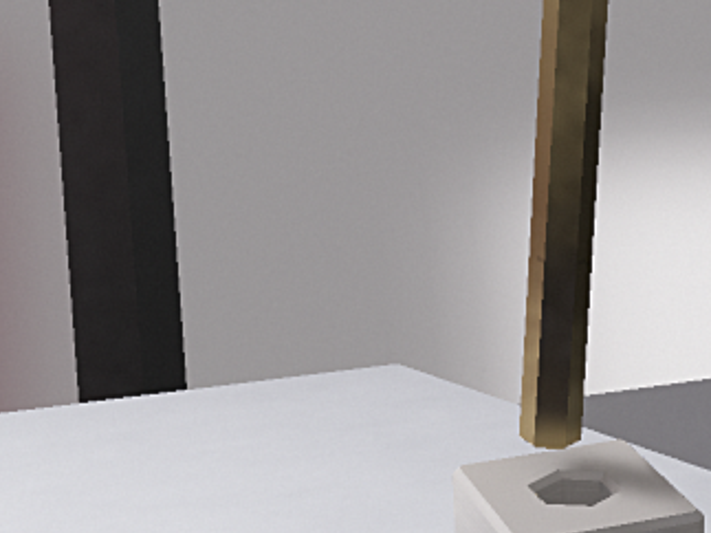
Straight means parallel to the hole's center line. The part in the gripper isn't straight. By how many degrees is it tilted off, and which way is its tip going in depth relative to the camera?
4°, tip toward the camera
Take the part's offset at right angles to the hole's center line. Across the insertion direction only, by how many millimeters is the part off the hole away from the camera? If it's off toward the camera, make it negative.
+3.7 mm
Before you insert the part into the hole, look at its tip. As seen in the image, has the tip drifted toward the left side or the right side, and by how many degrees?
The left side, 4 degrees
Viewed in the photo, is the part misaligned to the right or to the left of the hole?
Left
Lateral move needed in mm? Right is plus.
1.3 mm
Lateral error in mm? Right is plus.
-1.3 mm
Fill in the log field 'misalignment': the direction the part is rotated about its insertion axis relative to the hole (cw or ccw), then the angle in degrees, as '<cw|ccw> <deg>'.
ccw 9
